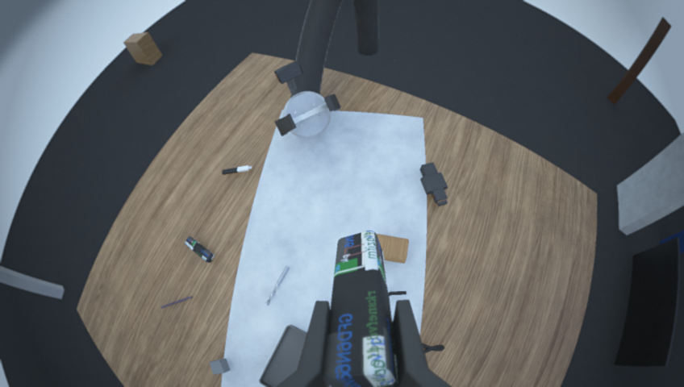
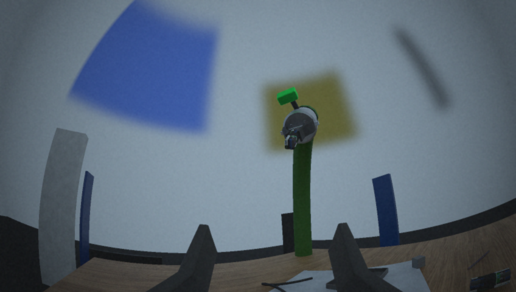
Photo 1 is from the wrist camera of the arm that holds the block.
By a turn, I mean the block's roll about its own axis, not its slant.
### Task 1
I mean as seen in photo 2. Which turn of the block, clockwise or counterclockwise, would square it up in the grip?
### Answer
Counterclockwise
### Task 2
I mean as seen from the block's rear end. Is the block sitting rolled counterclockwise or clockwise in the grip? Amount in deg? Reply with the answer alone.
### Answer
18° counterclockwise
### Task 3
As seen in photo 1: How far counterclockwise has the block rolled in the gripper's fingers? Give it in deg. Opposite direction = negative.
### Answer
18
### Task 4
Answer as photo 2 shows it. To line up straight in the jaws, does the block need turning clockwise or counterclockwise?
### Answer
Counterclockwise
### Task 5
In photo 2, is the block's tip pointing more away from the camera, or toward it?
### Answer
Toward
